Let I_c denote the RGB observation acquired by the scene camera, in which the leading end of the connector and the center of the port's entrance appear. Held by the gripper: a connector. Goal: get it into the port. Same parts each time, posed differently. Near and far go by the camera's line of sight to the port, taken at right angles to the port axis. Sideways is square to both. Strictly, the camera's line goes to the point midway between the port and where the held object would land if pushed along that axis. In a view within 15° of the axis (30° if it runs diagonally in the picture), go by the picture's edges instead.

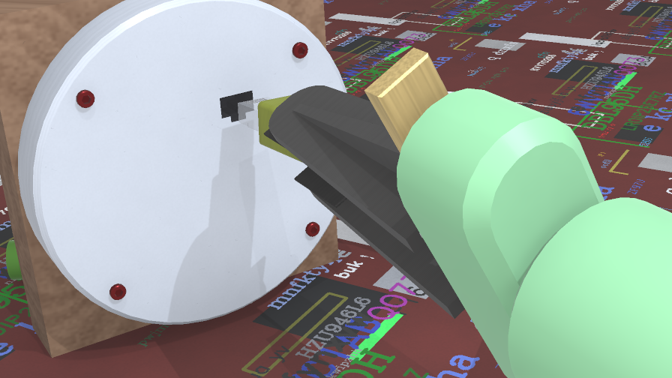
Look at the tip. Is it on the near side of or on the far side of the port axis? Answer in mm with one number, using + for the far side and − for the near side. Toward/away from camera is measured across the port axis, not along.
1.5
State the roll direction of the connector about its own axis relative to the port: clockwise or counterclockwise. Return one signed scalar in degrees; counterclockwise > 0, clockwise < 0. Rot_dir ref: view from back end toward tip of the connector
-4
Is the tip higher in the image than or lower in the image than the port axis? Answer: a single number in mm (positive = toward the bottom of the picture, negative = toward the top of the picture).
-1.3
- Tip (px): (252,109)
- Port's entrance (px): (237,104)

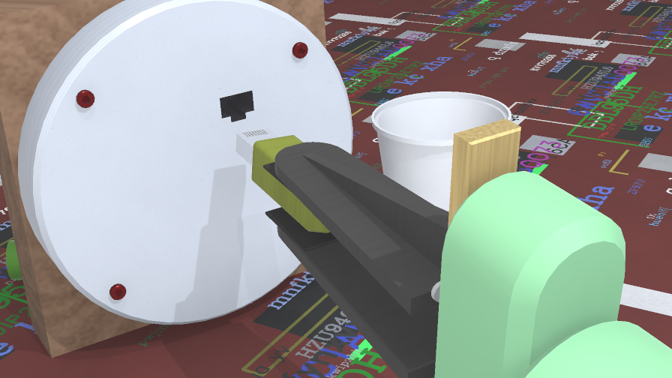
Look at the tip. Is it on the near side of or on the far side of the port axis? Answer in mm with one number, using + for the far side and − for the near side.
5.1
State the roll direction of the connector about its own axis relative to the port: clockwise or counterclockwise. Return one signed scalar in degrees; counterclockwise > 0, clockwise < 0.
-6
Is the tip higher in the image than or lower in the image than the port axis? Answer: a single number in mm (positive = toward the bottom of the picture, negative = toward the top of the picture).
7.4
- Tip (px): (251,139)
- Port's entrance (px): (237,104)

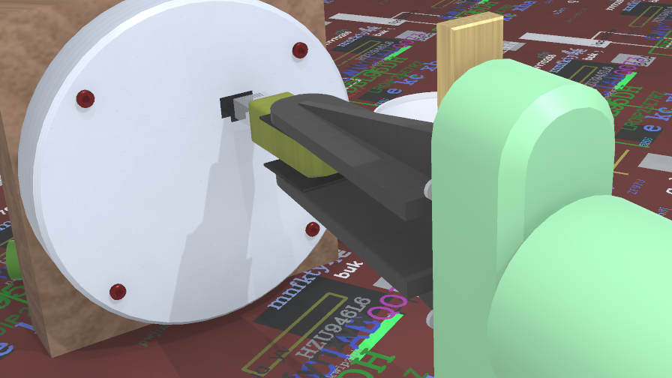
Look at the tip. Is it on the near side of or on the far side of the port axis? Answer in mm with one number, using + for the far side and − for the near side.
1.4
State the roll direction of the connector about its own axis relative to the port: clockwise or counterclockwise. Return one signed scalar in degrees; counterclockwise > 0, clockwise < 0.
0
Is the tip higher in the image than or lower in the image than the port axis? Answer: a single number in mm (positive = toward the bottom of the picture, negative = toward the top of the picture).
-2.1
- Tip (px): (249,104)
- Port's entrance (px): (237,104)

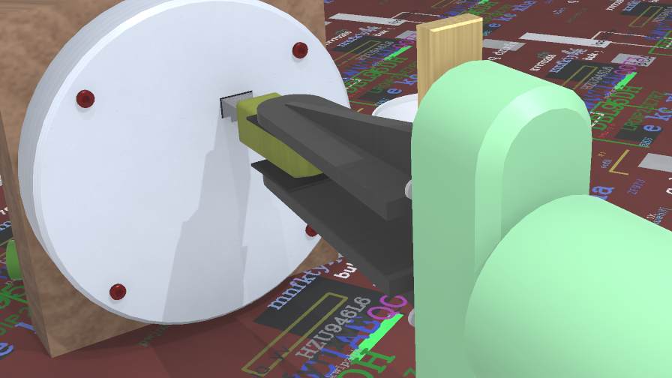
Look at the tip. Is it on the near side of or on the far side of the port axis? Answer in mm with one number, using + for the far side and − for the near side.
0.0
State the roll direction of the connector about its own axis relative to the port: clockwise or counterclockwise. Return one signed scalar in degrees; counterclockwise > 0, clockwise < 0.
0
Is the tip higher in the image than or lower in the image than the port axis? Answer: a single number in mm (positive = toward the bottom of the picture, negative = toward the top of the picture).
0.0
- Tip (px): (237,104)
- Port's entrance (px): (237,104)

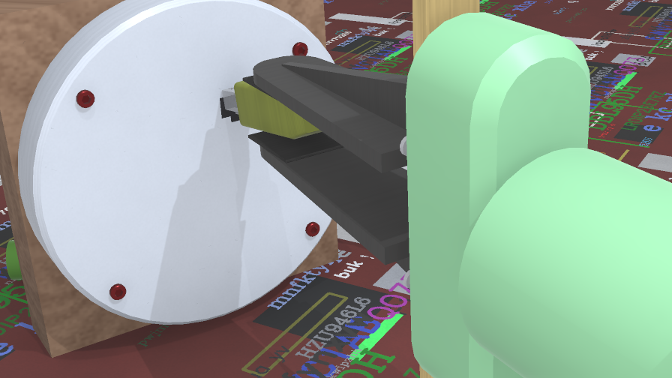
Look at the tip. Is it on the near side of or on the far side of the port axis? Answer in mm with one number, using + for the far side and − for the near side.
-1.5
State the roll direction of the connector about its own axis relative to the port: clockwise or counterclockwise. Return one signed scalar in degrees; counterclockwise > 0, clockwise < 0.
0
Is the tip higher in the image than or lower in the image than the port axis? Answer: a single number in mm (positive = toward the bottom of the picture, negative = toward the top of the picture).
-2.7
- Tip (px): (239,96)
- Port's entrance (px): (237,104)
